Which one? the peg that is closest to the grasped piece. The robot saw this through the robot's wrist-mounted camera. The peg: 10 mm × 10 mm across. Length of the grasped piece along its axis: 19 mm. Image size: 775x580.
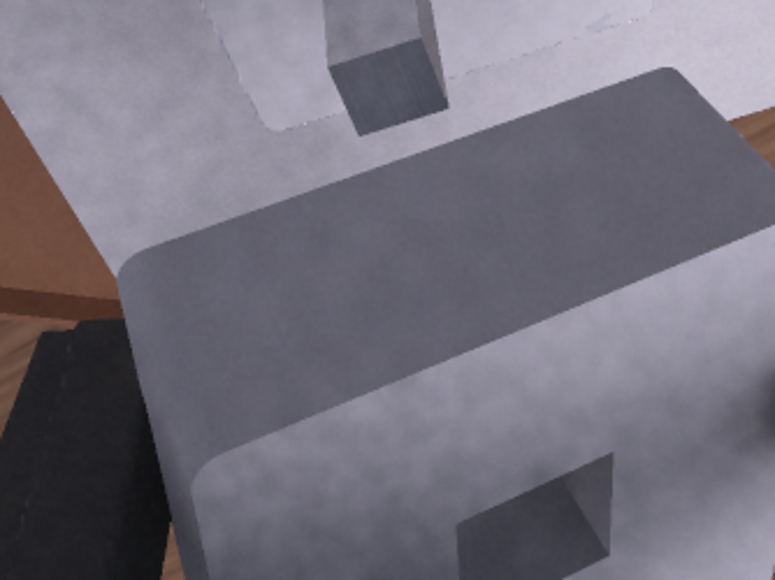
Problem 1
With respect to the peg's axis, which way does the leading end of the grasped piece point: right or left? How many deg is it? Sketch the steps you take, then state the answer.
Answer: Leading end at [431, 358]
10 mm back along its center line: [484, 449]
If it were straight, that would be at [444, 459]
The difference has a component of 40.7 px right
At about 12.69 px/mm, that's 40.7 / 12.69 = 3.2 mm
Its rear end leans asin(3.2 / 10) = 19° that way, so its leading end points left
Answer: 19° left
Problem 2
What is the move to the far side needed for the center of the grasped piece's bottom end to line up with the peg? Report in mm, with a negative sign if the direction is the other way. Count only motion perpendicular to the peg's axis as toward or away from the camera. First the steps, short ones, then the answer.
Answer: Leading end at [431, 358], peg at [389, 88]
Gap along the axis ≈ 32.8 mm
Pushed straight on, it lands at [400, 109]
Its miss has a component of 22.3 px to the far side
Scale that way ≈ 7.49 px/mm
Offset = 22.3 / 7.49 = 3.0 mm
Answer: -3.0
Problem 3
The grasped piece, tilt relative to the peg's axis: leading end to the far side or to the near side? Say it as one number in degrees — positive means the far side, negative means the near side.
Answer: -1
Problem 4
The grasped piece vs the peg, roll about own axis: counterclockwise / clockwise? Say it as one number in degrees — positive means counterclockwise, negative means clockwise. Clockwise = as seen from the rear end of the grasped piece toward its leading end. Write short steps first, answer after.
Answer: Across its leading end, its midline runs from [159, 470] to [668, 261]
Matched to the peg, that would run from [179, 513] to [663, 216]
So it's rolled about 15° clockwise
Answer: -15
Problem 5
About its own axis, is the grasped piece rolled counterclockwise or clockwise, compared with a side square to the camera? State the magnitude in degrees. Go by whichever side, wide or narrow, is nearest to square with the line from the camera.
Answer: 17° clockwise
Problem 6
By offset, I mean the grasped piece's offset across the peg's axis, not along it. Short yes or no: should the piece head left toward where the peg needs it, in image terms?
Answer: Yes
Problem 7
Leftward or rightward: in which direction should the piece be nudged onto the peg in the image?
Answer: Leftward
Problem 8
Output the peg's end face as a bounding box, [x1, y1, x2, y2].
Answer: [327, 37, 449, 137]
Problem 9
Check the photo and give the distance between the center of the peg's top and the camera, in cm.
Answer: 14.7 cm
